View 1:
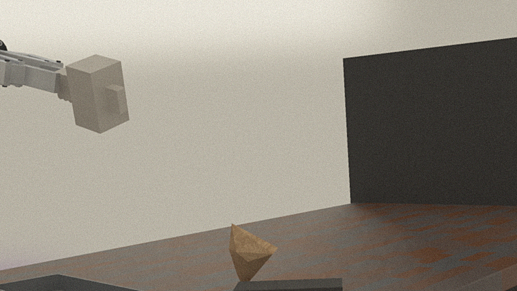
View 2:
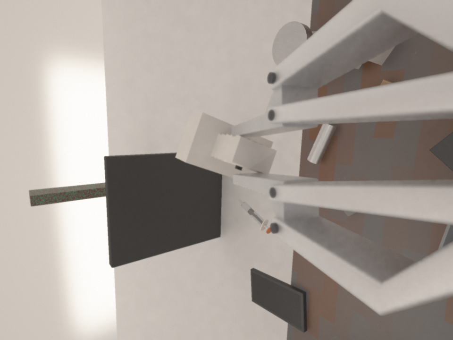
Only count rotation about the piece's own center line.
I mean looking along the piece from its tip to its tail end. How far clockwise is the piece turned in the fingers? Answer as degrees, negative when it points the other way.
-20
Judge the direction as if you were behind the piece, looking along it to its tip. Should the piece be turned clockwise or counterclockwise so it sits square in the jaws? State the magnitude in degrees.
counterclockwise, 20 degrees
